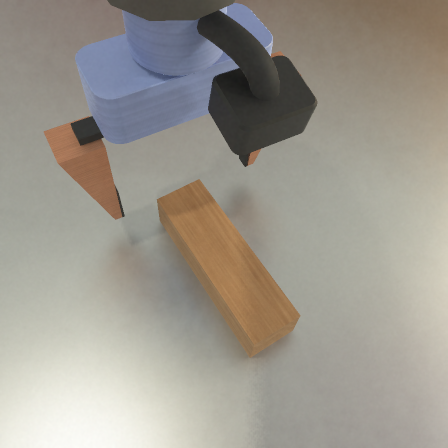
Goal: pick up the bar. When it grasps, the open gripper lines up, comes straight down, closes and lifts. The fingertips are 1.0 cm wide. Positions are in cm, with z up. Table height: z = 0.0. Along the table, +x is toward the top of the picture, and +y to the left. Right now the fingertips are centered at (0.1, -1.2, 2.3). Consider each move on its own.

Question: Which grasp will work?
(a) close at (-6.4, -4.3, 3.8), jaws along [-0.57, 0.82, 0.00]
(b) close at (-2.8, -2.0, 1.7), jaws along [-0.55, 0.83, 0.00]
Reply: (b)
